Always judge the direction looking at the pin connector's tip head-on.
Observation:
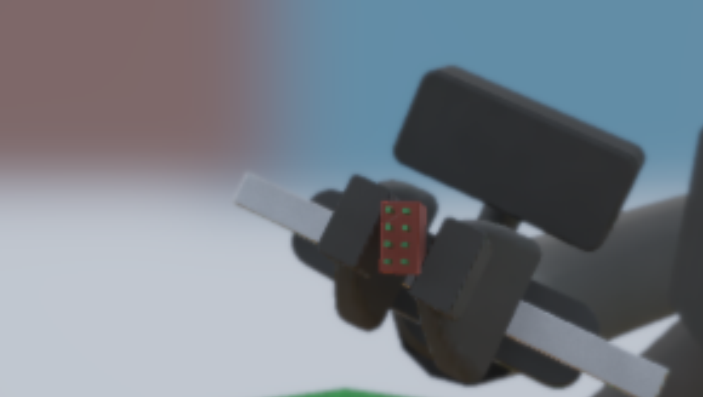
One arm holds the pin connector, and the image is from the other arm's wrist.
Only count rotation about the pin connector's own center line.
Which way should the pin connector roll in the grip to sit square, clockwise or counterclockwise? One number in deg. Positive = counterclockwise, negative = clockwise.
-23
